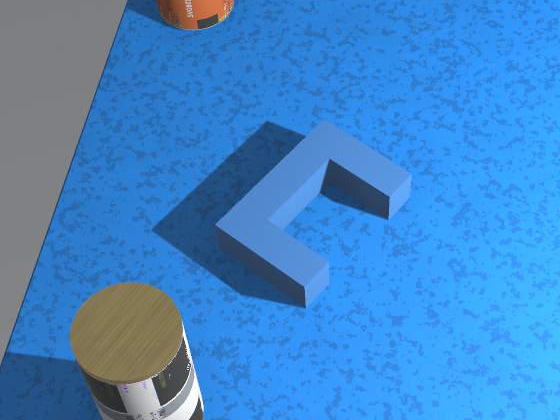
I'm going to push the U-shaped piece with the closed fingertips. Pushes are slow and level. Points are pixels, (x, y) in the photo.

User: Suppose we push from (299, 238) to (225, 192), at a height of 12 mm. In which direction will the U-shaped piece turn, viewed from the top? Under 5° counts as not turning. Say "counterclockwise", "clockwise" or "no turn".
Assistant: clockwise
